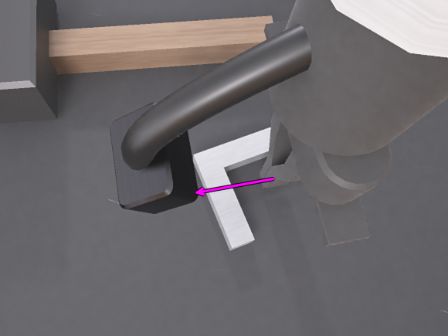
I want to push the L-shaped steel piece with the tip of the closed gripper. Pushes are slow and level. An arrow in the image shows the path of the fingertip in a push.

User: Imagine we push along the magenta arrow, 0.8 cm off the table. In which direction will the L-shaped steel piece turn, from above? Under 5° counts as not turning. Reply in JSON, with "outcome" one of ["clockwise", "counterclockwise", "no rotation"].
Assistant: {"outcome": "clockwise"}
